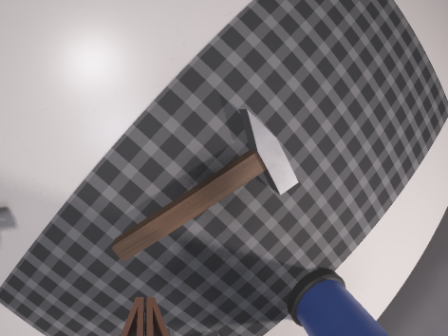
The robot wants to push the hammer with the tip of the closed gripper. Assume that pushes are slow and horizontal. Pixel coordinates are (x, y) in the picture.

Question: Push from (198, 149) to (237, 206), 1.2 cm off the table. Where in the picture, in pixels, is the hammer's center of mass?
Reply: (260, 161)

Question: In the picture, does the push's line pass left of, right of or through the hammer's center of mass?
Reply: Left of it

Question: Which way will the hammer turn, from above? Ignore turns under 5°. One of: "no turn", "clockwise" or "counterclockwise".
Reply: counterclockwise
